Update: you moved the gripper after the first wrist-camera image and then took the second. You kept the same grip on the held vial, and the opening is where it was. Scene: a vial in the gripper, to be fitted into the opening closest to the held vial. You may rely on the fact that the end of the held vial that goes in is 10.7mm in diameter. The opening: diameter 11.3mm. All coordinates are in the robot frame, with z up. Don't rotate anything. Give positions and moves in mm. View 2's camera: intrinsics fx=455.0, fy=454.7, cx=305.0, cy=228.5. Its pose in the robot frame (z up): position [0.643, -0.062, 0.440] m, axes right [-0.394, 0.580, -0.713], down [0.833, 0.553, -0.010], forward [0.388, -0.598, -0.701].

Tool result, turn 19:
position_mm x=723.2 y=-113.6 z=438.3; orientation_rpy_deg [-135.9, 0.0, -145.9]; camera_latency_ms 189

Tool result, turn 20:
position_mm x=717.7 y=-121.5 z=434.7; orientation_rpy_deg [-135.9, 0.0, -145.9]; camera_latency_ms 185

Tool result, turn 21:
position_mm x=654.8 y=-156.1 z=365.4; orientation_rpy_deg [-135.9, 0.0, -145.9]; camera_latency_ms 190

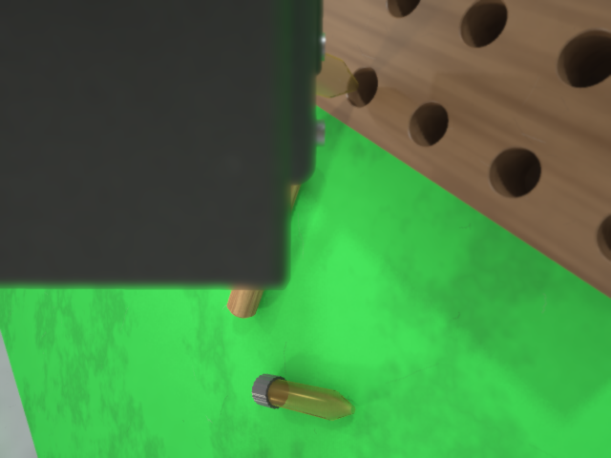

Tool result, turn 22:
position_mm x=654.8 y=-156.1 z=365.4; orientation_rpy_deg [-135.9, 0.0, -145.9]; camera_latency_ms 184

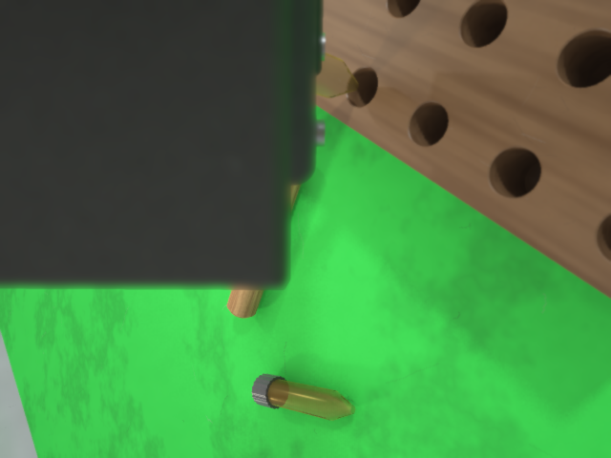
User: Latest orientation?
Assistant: [-135.9, 0.0, -145.9]
